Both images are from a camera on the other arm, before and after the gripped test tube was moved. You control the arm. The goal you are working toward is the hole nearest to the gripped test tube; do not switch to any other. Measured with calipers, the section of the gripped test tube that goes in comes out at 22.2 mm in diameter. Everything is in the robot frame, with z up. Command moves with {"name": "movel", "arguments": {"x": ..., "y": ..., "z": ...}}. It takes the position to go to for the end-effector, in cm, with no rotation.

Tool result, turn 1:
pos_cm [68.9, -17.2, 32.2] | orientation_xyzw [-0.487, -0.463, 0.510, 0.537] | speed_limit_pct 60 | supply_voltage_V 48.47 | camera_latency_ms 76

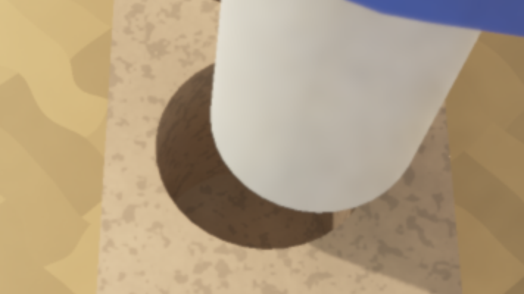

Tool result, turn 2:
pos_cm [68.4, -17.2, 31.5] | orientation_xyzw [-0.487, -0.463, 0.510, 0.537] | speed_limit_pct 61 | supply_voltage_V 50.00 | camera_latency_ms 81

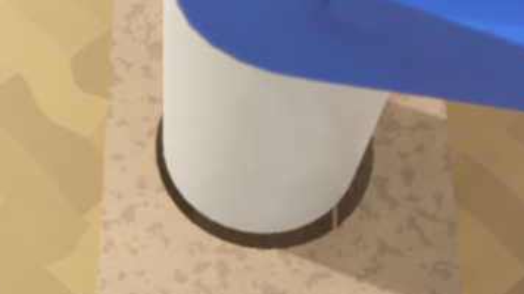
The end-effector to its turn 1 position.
{"name": "movel", "arguments": {"x": 68.9, "y": -17.2, "z": 32.2}}
